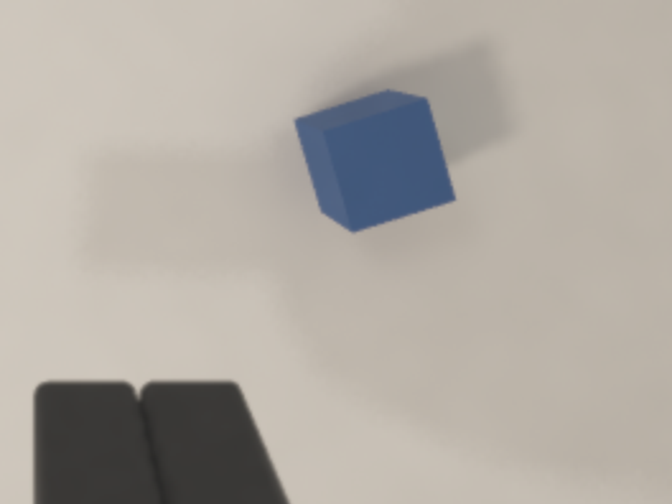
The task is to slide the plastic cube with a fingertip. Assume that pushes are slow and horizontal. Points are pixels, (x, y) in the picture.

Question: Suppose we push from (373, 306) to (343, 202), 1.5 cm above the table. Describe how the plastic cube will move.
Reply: It slides, and turns clockwise by about 25° (seen from above).
